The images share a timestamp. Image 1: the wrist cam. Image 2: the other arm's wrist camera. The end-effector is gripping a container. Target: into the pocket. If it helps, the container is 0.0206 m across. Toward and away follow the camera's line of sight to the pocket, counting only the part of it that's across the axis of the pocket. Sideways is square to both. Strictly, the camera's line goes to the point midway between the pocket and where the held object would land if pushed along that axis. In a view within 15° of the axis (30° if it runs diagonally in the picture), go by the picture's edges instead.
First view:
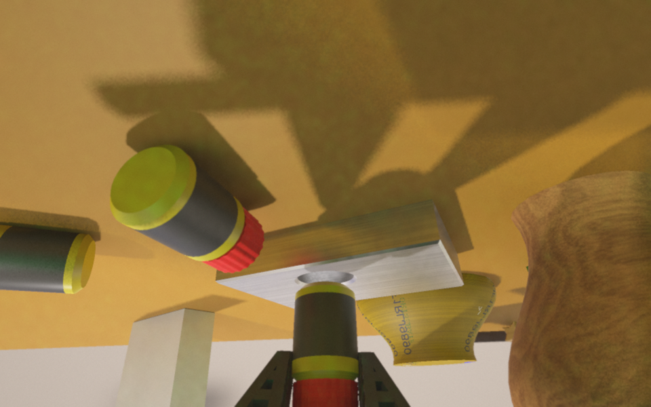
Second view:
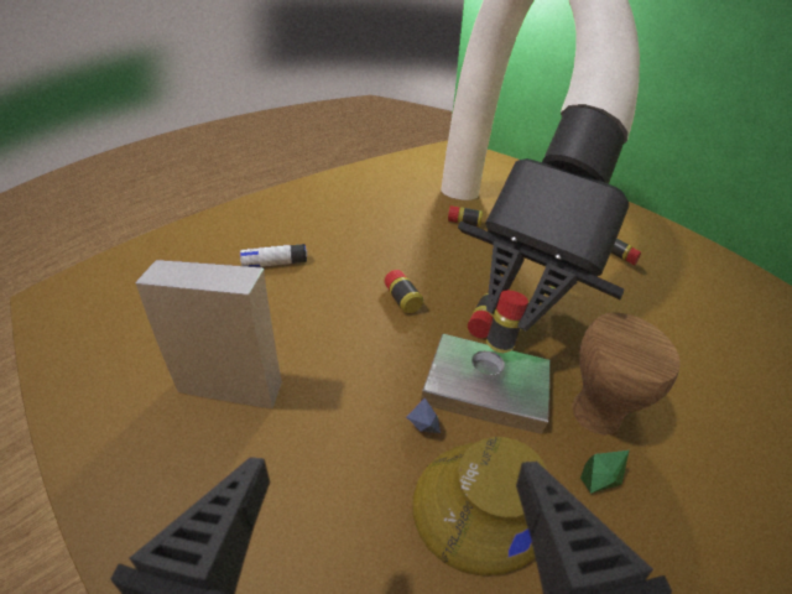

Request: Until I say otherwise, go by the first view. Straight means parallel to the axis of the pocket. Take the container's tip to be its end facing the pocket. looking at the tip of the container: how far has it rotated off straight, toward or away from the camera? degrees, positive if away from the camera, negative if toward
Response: +6°
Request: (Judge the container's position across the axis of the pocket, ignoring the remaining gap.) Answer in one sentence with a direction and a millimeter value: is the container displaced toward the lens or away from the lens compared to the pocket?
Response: It is displaced 13.1 mm toward the lens.
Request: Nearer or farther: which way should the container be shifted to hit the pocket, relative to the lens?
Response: Farther
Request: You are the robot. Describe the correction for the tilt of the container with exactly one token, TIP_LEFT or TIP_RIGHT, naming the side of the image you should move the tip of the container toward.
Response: TIP_LEFT
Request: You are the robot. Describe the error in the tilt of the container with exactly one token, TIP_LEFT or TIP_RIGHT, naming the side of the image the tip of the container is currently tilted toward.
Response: TIP_RIGHT
